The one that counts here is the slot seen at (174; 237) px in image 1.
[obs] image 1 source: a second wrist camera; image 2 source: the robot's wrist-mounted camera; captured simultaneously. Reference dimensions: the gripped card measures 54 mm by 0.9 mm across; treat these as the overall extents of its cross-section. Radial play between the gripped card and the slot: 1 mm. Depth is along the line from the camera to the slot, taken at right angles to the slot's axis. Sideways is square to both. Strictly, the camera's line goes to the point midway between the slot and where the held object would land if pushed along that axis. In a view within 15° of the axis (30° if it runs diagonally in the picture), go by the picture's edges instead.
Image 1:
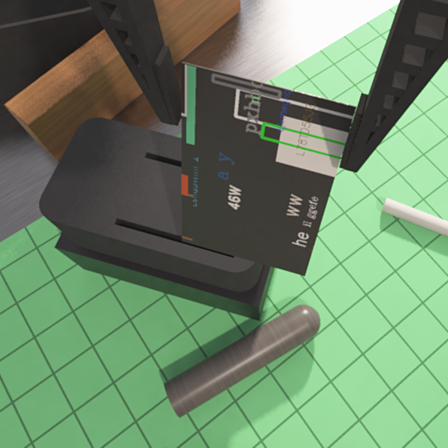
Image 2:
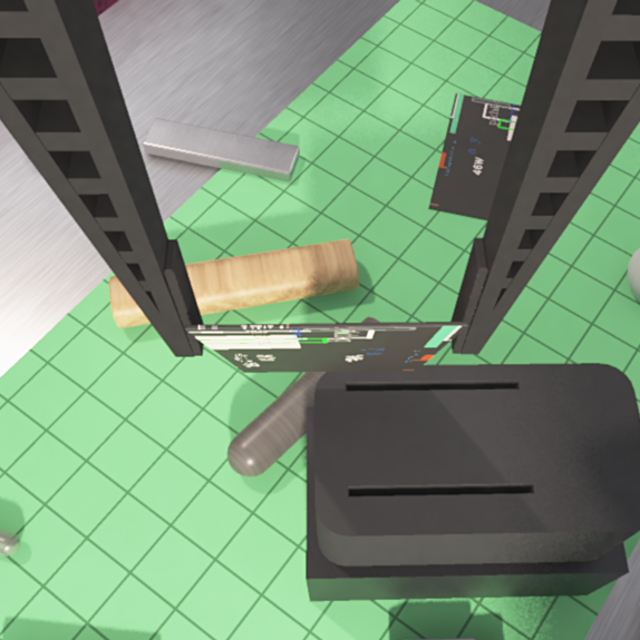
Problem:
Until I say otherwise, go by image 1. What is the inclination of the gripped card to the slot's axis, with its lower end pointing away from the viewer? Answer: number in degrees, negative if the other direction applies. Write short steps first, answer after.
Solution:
Lower end at [243, 258]
50 mm back along its center line: [255, 171]
If it were straight, that would be at [237, 216]
The difference has a component of 39.5 px away from the viewer
At about 2.74 px/mm, that's 39.5 / 2.74 = 14.4 mm
Its top leans asin(14.4 / 50) = 17° that way, so its lower end points toward the viewer
Answer: -17
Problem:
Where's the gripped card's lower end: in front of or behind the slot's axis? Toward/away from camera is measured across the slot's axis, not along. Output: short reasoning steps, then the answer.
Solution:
Image 1: lower end at [243, 258], slot at [174, 237]
Image 2: lower end at [330, 370], slot at [432, 385]
Let g be the gap along the axis, d the offset away from image 1's camera, and s the offset to the right in image 1
s ≈ 24.5 mm
In image 1 it looks -21.3 mm out along the axis: 0.36 g + 0.92 d - 0.15 s = -21.3
In image 2 it looks -4.0 mm out along the axis: 0.46 g - 0.49 d - 0.74 s = -4.0
Solving: g = 7.3 mm, d = -22.0 mm
Answer: in front
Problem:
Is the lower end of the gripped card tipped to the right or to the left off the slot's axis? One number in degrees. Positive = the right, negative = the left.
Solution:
-14
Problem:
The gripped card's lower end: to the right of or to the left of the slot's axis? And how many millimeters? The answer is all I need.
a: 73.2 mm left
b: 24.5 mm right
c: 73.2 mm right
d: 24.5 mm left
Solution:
b
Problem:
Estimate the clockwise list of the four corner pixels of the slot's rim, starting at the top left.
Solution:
[116, 218], [235, 251], [233, 257], [114, 224]
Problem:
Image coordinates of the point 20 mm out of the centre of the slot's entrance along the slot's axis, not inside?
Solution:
[165, 222]
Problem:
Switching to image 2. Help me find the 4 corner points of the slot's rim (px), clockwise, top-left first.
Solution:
[345, 382], [518, 380], [519, 388], [346, 390]
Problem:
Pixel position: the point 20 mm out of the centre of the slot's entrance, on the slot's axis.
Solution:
[441, 355]
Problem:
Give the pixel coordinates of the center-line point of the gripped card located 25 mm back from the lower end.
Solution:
[330, 361]
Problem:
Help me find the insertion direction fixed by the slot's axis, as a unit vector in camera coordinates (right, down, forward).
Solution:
[-0.02, 0.43, 0.90]
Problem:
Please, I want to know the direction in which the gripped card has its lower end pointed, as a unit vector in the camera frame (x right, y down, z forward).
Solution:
[-0.02, 0.06, 1.00]
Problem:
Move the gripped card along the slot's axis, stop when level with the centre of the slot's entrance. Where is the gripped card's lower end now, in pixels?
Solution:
[330, 380]
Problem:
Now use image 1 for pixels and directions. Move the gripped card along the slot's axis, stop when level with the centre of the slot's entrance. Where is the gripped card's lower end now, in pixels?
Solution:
[243, 262]
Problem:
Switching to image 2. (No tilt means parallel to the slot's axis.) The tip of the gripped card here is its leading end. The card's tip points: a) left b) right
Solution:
a
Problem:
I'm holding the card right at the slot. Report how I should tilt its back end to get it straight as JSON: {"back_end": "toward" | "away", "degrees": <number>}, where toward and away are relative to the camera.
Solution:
{"back_end": "away", "degrees": 22}
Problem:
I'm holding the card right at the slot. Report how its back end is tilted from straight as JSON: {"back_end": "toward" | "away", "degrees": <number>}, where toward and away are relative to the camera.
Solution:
{"back_end": "toward", "degrees": 22}
